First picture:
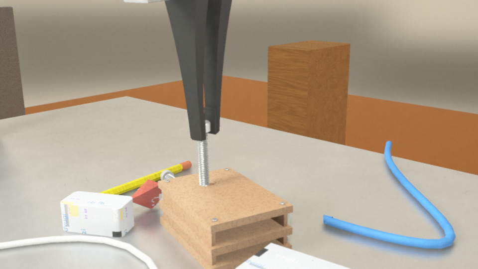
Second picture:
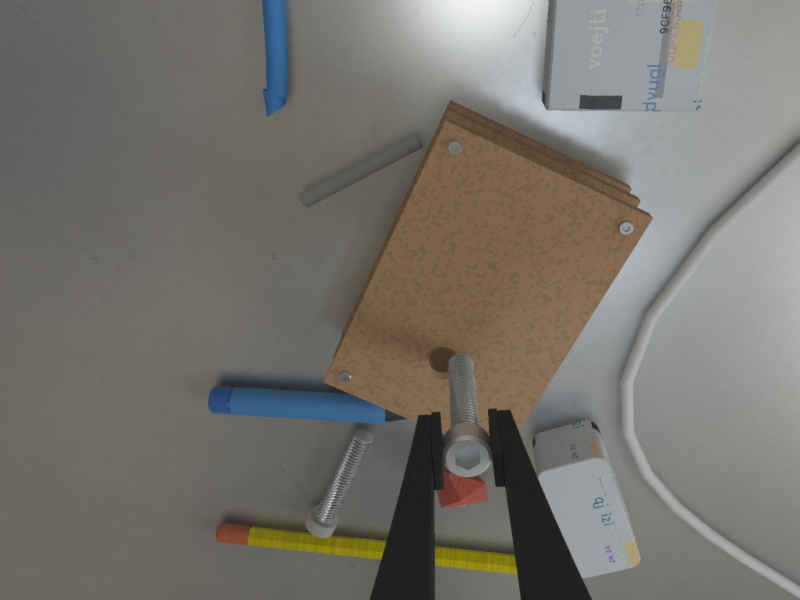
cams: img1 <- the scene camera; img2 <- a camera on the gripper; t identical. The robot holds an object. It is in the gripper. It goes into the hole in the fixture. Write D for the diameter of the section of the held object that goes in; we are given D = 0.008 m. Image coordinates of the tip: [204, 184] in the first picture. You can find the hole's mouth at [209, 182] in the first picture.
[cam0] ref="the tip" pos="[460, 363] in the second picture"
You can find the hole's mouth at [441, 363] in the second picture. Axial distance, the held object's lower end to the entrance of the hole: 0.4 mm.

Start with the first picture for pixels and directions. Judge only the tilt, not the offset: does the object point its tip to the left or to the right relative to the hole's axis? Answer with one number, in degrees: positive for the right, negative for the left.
1

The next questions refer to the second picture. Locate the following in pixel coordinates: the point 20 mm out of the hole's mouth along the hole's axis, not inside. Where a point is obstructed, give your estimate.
[438, 396]

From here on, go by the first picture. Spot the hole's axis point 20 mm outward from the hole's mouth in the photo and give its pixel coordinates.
[208, 158]

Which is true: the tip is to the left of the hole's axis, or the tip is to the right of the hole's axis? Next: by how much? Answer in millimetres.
Left, 3.5 mm

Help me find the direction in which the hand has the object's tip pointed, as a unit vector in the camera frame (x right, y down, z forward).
[0.02, 0.94, 0.33]

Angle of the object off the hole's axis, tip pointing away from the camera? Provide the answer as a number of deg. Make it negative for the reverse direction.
3

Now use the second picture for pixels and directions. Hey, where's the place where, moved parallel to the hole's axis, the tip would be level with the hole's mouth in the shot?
[460, 363]

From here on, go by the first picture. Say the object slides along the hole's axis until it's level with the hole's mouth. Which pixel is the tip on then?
[204, 185]

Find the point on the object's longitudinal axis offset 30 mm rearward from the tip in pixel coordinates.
[202, 148]

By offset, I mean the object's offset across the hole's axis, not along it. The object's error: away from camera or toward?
Toward the camera.

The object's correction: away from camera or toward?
Away from the camera.
